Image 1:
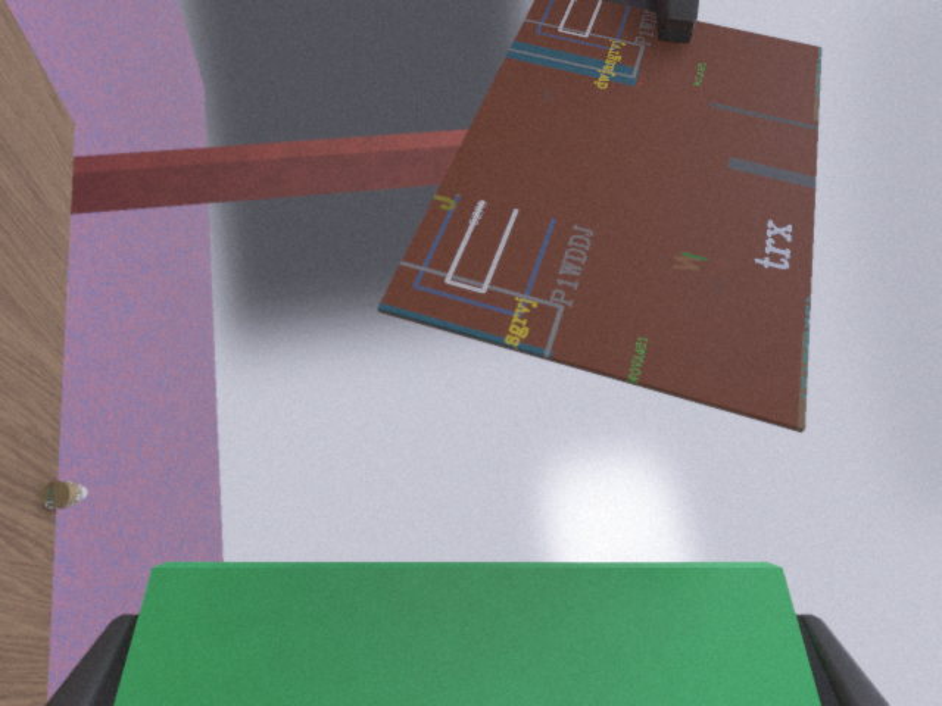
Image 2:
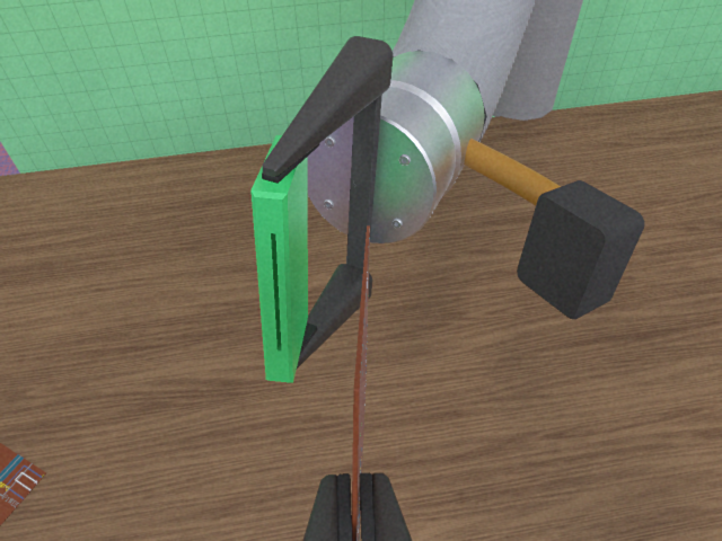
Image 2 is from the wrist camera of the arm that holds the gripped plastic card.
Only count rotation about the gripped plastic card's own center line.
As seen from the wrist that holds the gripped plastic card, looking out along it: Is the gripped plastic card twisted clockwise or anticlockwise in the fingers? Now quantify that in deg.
2° clockwise

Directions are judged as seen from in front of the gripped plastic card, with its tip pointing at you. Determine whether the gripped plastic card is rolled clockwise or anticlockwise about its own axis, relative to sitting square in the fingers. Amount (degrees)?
2° anticlockwise
